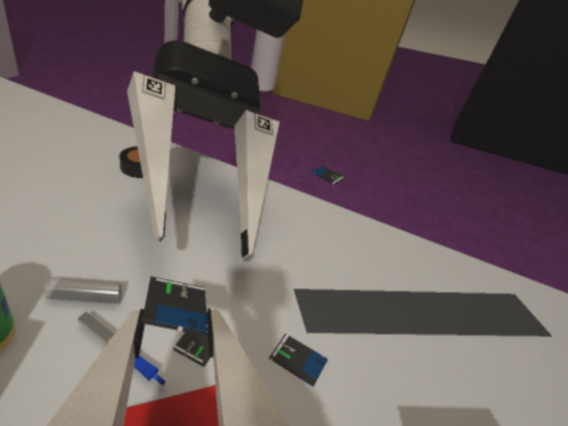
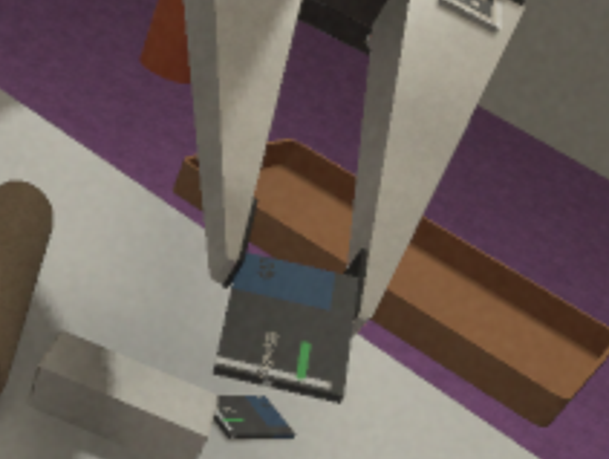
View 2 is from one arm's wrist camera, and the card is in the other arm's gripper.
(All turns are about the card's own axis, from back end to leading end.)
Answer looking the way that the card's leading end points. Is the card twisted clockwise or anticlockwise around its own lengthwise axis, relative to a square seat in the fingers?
clockwise
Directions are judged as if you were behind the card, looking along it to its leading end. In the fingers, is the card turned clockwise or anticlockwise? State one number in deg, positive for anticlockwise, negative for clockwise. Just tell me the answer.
-14
